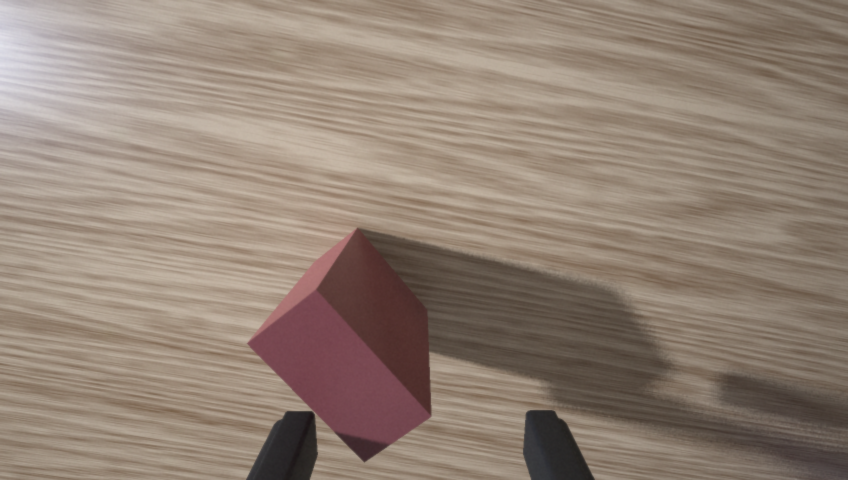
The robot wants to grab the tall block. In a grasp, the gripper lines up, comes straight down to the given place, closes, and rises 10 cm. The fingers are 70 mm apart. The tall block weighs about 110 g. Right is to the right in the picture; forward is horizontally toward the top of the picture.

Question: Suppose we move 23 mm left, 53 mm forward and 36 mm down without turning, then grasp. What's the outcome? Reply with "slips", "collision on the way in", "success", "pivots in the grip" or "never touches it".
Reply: slips

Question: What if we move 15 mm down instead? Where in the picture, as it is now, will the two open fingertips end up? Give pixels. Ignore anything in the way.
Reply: (326, 405) and (514, 405)

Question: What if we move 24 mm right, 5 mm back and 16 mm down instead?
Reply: (390, 416) and (574, 415)

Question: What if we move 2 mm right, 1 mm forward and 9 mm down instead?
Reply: (327, 414) and (522, 414)

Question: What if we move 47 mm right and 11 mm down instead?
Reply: (454, 411) and (645, 410)

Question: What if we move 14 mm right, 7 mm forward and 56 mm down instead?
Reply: (375, 336) and (525, 336)

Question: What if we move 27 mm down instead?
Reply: (333, 386) and (507, 386)

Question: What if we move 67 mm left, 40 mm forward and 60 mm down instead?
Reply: (193, 267) and (348, 267)

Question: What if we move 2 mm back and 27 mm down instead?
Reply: (333, 390) and (507, 389)
